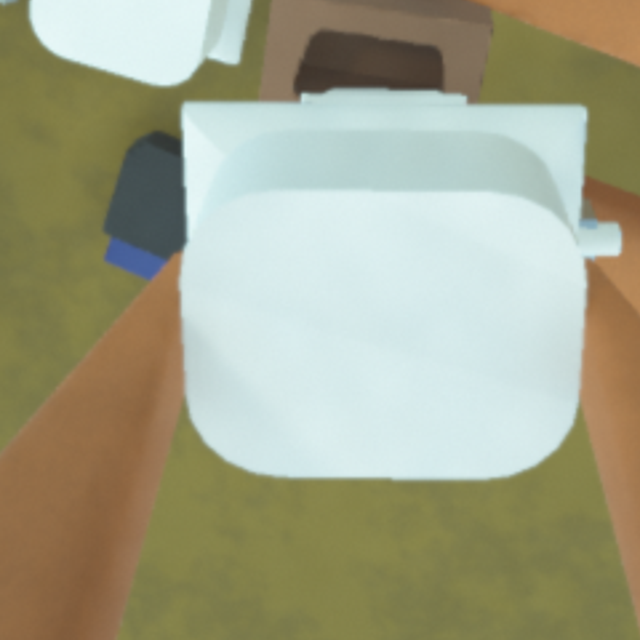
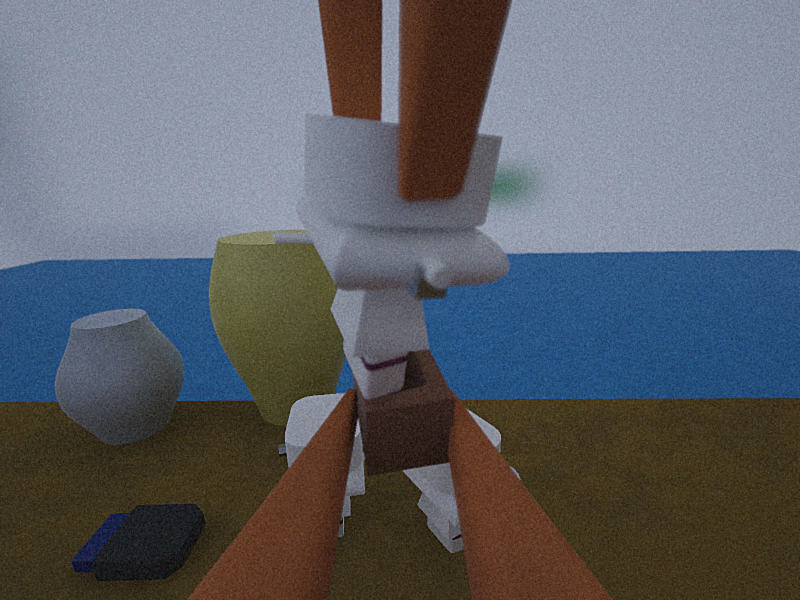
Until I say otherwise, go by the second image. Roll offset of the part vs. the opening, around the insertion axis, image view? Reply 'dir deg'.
ccw 9
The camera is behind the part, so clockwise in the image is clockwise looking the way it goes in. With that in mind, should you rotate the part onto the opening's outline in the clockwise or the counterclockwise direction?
Rotate it in the clockwise direction.
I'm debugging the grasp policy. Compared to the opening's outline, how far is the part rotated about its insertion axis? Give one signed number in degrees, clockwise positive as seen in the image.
-9°
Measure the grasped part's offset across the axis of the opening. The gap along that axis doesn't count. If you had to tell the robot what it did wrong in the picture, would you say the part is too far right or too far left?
I'd say it's too far left.
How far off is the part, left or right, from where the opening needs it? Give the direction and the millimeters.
7 mm left
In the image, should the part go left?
No
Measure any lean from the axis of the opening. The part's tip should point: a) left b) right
b
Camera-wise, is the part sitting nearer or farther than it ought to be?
nearer
